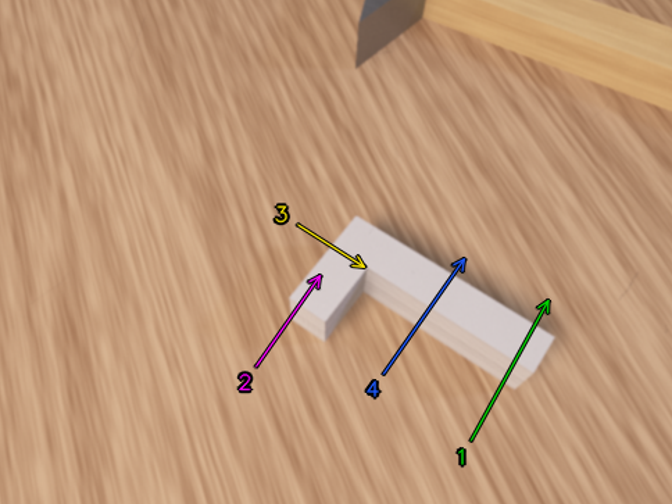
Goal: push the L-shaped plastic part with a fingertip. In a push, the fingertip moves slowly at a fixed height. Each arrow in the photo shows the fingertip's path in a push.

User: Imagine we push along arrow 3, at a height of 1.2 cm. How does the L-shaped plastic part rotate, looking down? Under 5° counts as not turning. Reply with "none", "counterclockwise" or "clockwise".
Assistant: none
